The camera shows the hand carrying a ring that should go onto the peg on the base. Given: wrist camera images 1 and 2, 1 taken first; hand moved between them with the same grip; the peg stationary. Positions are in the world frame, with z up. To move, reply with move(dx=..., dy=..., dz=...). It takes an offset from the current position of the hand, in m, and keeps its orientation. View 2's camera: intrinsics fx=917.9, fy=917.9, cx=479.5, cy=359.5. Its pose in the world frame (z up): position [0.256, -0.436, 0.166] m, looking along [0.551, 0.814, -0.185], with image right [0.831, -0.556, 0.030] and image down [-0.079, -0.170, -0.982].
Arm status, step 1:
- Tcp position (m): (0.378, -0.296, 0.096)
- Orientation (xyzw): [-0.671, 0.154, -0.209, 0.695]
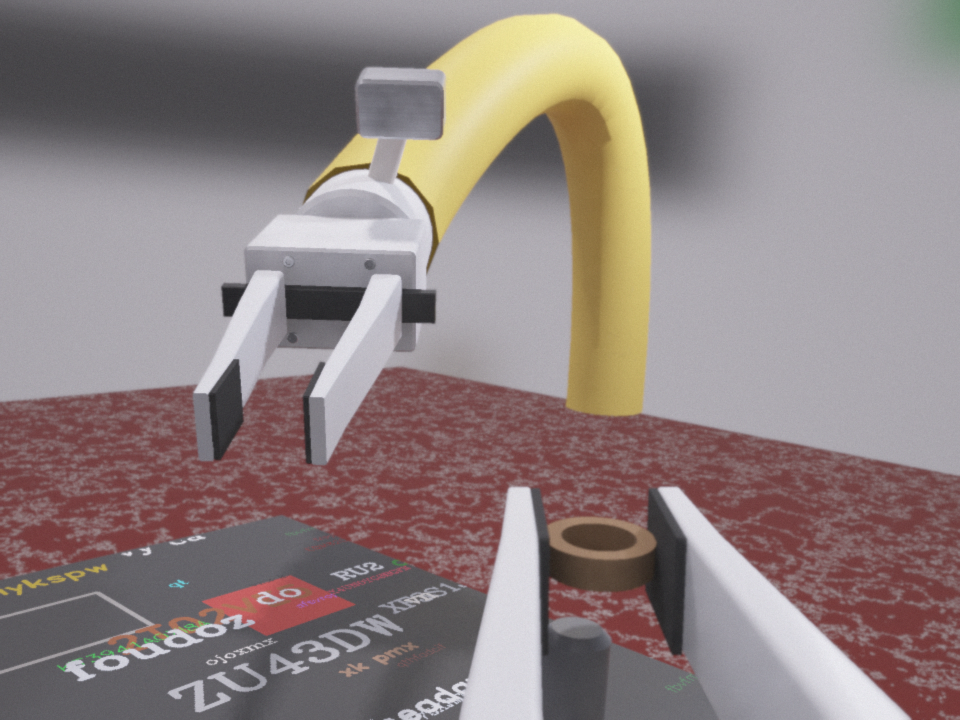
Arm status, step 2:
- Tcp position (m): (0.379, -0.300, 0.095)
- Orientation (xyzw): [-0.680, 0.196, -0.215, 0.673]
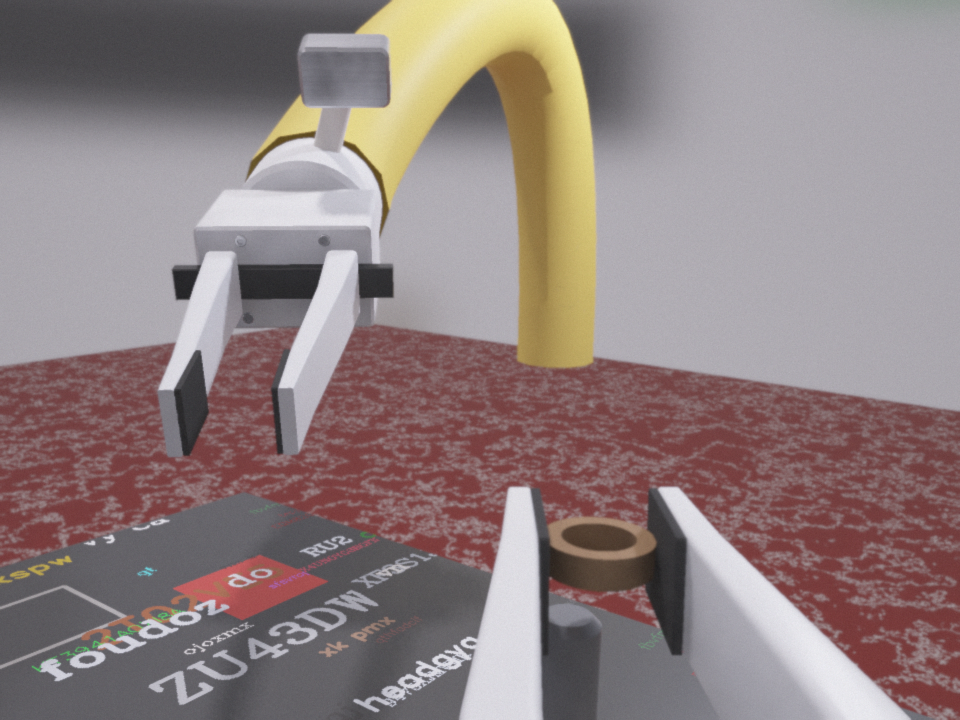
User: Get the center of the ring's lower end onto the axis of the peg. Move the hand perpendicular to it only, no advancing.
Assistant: move(dx=-0.001, dy=0.007, dz=0.000)

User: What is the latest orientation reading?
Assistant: [-0.680, 0.196, -0.215, 0.673]

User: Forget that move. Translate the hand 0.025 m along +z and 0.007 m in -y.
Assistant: move(dx=0.000, dy=-0.007, dz=0.025)
